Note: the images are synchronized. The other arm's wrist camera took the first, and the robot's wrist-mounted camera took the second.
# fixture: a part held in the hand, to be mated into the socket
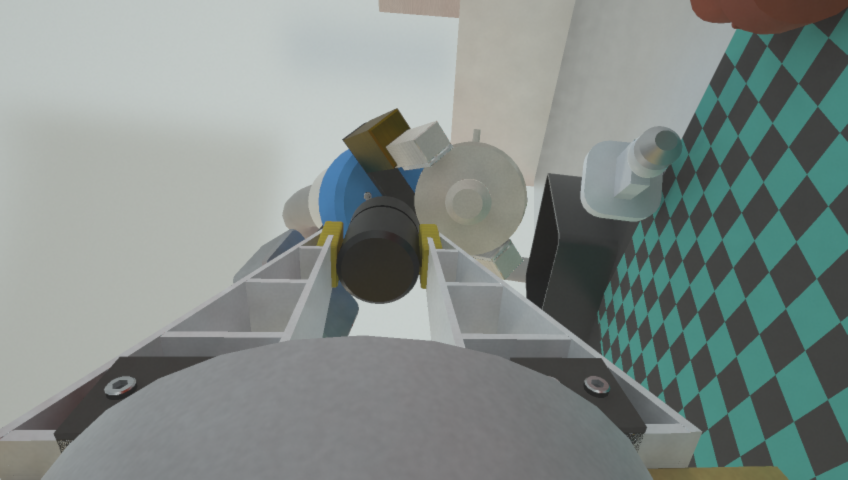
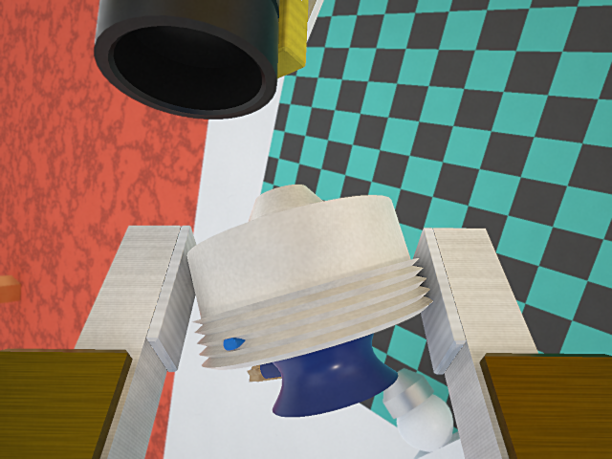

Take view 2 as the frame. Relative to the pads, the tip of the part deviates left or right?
Left

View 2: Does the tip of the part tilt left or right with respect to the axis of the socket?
Left

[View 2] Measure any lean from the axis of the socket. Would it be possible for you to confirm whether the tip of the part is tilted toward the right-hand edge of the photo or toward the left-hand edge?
It is tilted toward the left-hand edge.

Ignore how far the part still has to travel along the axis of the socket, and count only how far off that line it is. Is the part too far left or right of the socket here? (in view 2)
right

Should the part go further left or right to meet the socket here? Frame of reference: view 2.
left

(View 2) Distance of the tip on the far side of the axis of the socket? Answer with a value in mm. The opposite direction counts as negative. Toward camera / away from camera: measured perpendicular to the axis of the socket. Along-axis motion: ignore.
29.7

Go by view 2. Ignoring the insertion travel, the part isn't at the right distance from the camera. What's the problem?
It's too far from the camera.
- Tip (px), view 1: [467, 203]
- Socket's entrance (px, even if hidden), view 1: [384, 228]
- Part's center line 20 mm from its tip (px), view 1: [469, 199]
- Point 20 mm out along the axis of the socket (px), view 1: [387, 211]
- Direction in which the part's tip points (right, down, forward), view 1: [-0.15, 0.19, -0.97]
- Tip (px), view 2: [281, 194]
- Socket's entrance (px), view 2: [191, 79]
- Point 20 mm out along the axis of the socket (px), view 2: [182, 199]
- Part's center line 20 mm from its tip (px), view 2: [303, 275]
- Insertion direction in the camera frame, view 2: [0.01, -0.98, 0.19]
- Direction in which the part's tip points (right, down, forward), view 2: [-0.27, -0.95, 0.16]
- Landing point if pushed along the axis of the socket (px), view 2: [281, 155]
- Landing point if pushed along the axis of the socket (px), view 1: [469, 212]

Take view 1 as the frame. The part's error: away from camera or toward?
Toward the camera.

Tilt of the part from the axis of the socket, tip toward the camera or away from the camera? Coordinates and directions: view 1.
Toward

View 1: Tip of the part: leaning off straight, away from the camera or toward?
Toward
